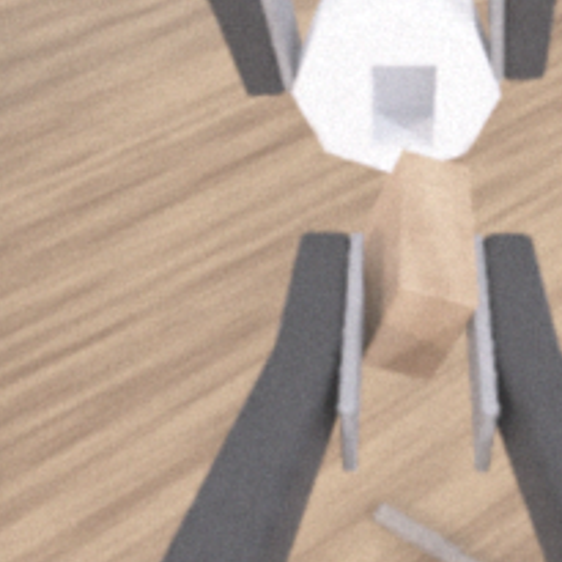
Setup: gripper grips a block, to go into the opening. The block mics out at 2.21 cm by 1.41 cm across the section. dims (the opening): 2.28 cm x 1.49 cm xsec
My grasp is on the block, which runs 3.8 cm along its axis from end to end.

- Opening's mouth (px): [402, 108]
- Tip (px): [415, 196]
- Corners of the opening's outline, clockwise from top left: [369, 63], [437, 64], [434, 148], [370, 148]
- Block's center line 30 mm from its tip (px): [416, 303]
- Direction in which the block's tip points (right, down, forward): [0.00, -0.67, 0.74]
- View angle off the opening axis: 34.8°
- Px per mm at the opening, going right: 4.4
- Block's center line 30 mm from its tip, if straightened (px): [416, 303]
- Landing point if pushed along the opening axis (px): [415, 122]

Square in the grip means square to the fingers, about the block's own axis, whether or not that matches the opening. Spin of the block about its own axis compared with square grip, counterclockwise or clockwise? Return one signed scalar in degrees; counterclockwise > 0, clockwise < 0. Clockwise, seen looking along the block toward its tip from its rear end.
-19.7

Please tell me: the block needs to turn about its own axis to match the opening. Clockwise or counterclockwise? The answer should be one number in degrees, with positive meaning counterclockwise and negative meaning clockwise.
+19.7

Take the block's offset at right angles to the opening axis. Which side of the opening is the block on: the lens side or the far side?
the far side

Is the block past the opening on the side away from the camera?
Yes
